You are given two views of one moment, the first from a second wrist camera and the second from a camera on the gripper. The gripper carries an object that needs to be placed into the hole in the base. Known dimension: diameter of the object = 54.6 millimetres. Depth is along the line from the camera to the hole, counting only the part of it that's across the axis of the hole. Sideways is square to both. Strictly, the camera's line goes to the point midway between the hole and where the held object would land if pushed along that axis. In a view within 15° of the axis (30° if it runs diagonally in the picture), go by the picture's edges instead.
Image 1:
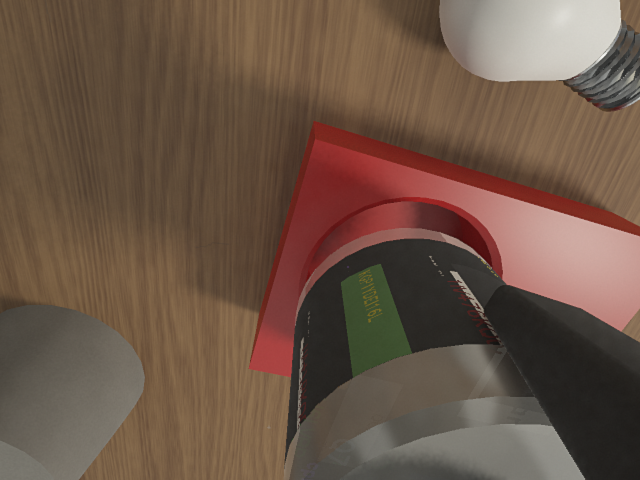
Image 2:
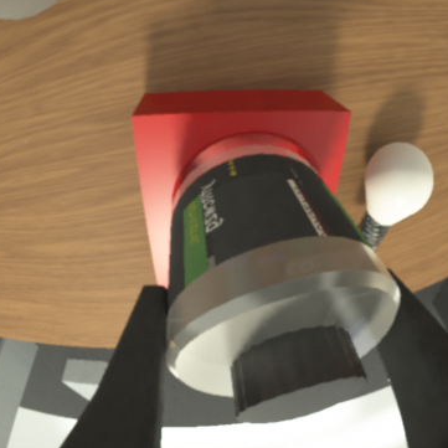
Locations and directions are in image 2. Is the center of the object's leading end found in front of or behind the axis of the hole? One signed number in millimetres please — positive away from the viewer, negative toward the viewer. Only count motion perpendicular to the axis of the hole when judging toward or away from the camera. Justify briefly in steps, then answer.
Image 2: leading end at (249, 214), hole at (250, 203)
Image 1: leading end at (396, 317), hole at (400, 293)
Let g be the gap along the axis, d the offset away from image 2's camera, and s the offset to the right in image 2
s ≈ -1.3 mm
In image 2 it looks 3.6 mm out along the axis: 0.61 g + 0.79 d + 0.01 s = 3.6
In image 1 it looks -3.4 mm across the axis (right is positive): 0.91 d + 0.4 s = -3.4
Solving: g = 10.0 mm, d = -3.2 mm
=> -3.2
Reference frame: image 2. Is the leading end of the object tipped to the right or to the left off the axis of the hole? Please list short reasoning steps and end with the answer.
Leading end at (249, 214)
50 mm back along its center line: (286, 339)
If it were straight, that would be at (278, 342)
The difference has a component of 8.2 px to the right
At about 4.34 px/mm, that's 8.2 / 4.34 = 1.9 mm
Its tail end leans asin(1.9 / 50) = 2° that way, so its leading end points to the left
=> left
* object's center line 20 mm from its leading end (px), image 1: (413, 370)
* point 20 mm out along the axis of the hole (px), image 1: (417, 338)
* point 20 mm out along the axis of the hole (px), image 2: (259, 238)
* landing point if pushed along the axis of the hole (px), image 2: (245, 197)
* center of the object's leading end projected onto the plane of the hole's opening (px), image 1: (389, 296)
